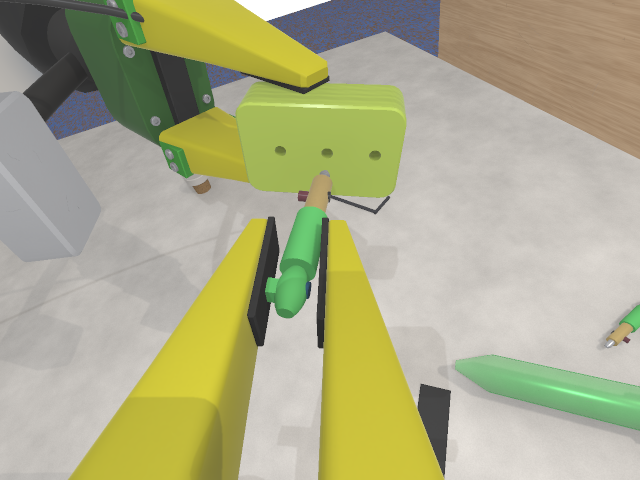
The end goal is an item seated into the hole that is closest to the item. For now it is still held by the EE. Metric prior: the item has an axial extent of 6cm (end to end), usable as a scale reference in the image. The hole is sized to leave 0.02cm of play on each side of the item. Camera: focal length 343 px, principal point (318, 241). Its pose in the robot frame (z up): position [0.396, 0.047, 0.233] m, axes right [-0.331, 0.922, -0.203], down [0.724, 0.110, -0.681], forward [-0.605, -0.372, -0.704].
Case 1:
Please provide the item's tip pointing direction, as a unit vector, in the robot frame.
[-0.99, -0.17, -0.03]

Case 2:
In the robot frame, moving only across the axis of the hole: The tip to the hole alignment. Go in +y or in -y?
+y

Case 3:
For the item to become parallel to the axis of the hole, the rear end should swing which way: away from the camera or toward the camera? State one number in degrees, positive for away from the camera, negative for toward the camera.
-1

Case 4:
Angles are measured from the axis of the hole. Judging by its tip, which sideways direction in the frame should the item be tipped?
Left

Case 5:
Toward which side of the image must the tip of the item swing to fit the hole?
Left

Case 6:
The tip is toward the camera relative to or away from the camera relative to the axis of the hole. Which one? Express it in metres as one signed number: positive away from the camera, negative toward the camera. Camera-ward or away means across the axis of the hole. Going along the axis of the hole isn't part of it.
+0.0048

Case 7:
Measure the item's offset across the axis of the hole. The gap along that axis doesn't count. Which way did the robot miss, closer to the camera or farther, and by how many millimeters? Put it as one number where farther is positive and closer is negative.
+4.8 mm

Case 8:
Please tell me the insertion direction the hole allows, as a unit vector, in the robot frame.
[-0.97, -0.23, -0.02]

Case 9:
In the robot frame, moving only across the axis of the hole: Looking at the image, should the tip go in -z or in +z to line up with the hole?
+z

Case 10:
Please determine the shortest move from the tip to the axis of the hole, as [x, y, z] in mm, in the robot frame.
[-0.3, 1.0, 4.7]

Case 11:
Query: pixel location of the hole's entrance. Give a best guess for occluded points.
(327, 153)

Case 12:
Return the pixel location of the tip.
(325, 172)

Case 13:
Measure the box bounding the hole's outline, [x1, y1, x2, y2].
[321, 148, 332, 158]

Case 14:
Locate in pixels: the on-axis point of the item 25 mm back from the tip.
(312, 218)

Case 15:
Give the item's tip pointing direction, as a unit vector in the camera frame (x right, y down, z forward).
[0.18, -0.71, 0.68]

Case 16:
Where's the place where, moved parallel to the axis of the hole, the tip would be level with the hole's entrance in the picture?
(326, 164)

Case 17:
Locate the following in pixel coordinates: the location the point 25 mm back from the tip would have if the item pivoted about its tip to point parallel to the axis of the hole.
(317, 218)

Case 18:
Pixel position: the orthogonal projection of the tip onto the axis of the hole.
(325, 161)
